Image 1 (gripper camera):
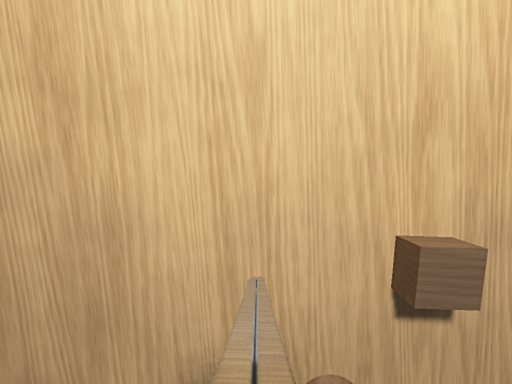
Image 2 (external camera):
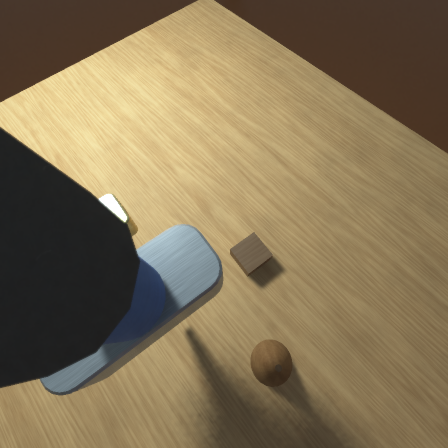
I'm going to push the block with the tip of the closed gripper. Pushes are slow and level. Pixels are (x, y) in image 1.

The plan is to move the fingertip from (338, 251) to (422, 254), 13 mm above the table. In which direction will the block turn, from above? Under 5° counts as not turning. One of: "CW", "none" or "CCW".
CW
